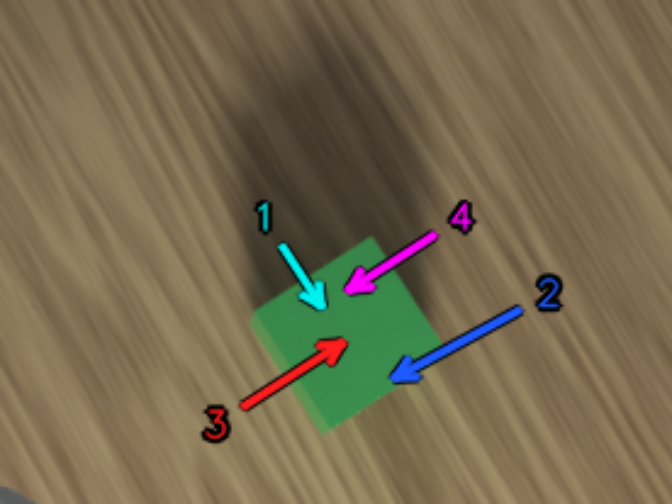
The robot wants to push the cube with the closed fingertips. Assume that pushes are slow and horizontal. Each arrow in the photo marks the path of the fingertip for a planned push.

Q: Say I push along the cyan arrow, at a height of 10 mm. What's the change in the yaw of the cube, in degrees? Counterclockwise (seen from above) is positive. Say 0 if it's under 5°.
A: 0
